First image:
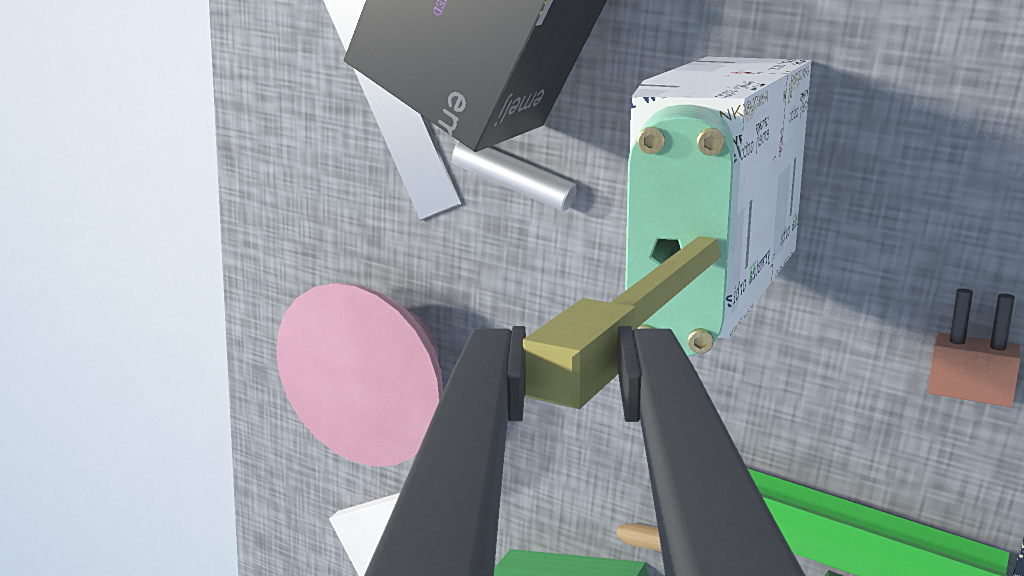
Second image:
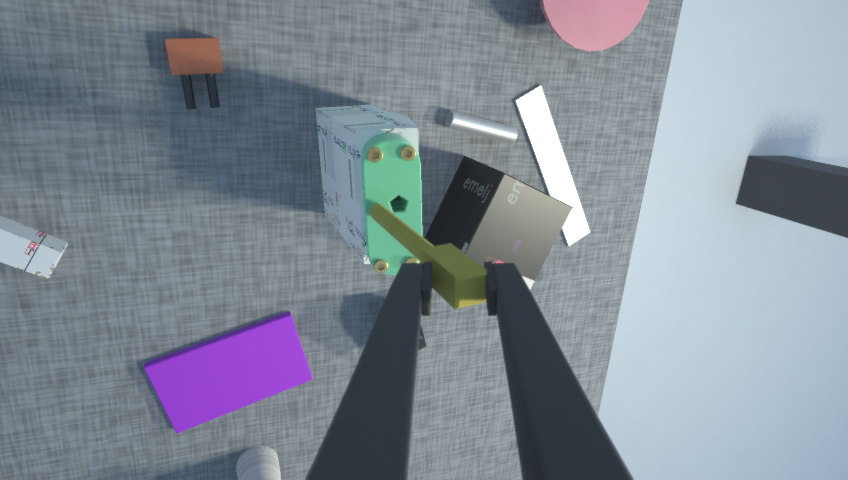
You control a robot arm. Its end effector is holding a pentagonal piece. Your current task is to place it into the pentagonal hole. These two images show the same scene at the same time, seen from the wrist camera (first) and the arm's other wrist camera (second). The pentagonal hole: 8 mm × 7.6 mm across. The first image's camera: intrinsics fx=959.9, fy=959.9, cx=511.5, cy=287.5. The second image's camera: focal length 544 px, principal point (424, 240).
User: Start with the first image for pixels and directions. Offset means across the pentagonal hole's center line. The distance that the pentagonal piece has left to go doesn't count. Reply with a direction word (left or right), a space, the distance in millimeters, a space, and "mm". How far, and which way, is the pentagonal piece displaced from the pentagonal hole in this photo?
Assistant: right 9.3 mm
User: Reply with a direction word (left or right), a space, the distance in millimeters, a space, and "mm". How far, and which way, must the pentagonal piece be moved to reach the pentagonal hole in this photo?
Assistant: left 9.3 mm
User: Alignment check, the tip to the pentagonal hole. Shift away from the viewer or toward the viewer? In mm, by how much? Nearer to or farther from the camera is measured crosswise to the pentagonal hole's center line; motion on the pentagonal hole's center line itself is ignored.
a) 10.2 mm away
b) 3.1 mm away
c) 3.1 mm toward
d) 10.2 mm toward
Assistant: b
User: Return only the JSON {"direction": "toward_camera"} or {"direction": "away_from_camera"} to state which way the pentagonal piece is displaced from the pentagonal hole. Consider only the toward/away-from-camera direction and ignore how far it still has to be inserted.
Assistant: {"direction": "toward_camera"}
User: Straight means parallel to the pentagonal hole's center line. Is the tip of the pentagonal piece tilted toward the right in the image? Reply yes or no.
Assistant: yes
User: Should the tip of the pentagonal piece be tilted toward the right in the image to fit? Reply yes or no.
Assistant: no
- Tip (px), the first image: (707, 249)
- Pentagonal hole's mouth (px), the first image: (667, 253)
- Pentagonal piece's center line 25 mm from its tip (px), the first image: (671, 278)
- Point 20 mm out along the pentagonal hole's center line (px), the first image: (660, 279)
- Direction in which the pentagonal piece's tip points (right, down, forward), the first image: [0.49, -0.29, 0.82]
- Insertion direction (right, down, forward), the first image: [0.23, -0.33, 0.92]
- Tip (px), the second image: (376, 210)
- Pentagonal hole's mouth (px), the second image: (398, 204)
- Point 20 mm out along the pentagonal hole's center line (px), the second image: (403, 219)
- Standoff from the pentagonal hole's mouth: 1.1 mm
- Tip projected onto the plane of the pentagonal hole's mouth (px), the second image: (376, 209)
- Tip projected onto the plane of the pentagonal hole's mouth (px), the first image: (707, 248)
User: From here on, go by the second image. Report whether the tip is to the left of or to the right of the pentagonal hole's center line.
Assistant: Left
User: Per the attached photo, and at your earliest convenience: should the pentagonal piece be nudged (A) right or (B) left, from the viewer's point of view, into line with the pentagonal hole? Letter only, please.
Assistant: A
